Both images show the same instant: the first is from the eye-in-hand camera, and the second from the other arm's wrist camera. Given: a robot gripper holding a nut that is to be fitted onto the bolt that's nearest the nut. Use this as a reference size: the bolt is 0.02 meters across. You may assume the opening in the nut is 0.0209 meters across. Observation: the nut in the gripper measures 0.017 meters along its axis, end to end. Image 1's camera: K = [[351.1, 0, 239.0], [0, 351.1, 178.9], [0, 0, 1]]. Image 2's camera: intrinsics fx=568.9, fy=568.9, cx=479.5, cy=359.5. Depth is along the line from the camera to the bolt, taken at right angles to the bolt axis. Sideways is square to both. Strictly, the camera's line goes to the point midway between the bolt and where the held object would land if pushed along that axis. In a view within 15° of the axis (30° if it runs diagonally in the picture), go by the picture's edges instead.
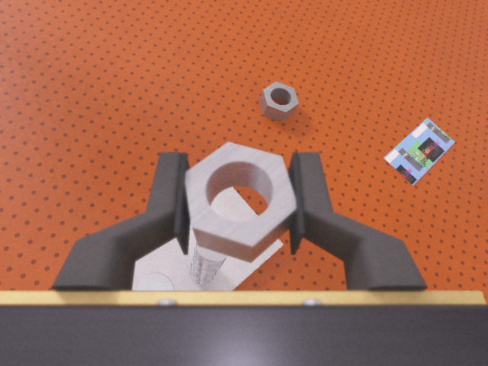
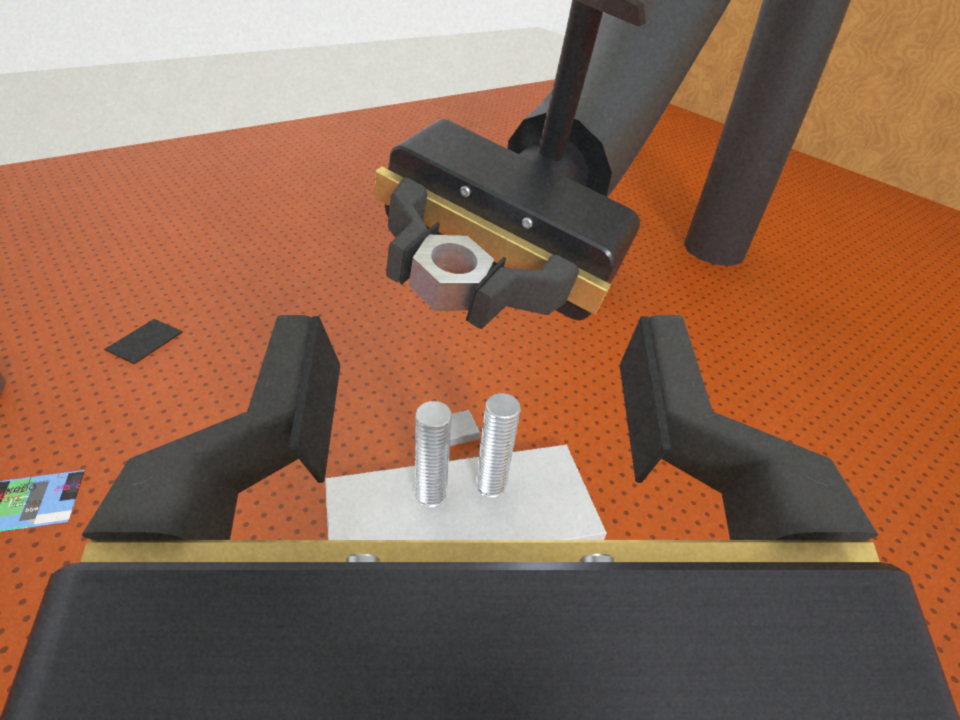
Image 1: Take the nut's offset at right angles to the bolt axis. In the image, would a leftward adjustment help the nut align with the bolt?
Yes
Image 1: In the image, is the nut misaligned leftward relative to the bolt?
No
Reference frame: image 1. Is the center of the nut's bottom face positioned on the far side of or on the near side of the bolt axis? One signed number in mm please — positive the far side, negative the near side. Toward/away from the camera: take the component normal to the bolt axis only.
-9
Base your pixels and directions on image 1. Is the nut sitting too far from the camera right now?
No
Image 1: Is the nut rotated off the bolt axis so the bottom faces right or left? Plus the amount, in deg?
Right, 11°
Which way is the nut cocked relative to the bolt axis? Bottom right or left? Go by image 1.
Right
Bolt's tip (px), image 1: [214, 244]
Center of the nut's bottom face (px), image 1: [239, 212]
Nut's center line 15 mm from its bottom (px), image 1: [239, 192]
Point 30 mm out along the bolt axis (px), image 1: [221, 227]
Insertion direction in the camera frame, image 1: [-0.18, 0.43, 0.88]
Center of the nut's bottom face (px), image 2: [448, 286]
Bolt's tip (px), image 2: [433, 413]
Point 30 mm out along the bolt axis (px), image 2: [435, 372]
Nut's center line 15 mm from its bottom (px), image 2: [453, 261]
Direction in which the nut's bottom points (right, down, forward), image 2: [-0.21, 0.64, 0.74]
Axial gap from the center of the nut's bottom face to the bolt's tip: 76 mm
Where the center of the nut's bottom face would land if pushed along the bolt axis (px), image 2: [442, 402]
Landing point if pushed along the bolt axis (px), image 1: [214, 261]
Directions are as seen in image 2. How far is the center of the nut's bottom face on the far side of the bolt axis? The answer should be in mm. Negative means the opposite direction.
8
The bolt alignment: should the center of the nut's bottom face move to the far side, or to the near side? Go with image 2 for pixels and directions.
Near side
